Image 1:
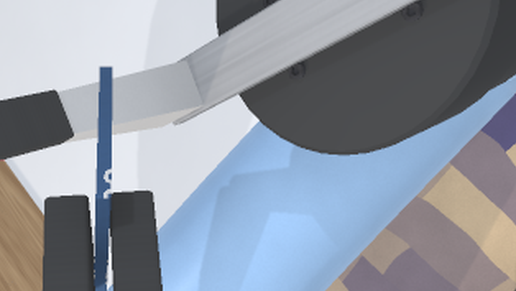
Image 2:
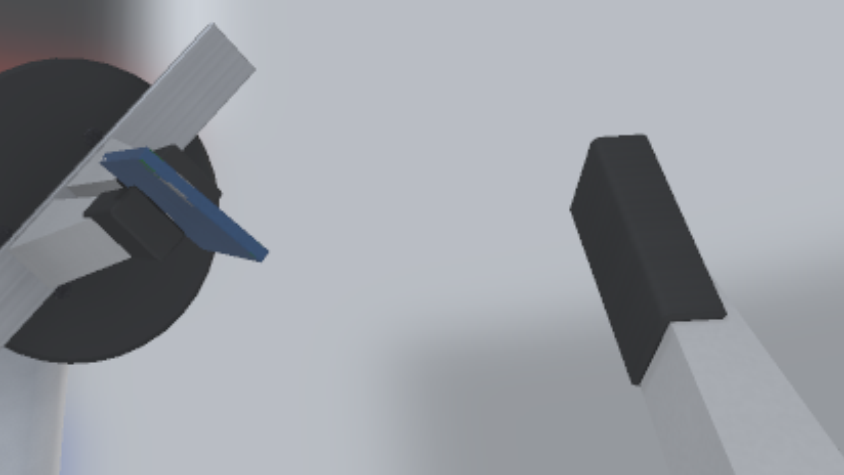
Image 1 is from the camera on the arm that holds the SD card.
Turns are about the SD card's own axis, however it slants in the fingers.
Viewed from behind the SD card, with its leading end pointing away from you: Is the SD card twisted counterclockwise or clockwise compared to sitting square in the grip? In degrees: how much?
Clockwise, 5 degrees

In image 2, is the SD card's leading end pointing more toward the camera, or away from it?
Toward

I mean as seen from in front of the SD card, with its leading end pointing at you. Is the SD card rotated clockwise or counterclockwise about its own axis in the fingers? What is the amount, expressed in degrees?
Counterclockwise, 5 degrees

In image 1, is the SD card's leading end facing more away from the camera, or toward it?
Away
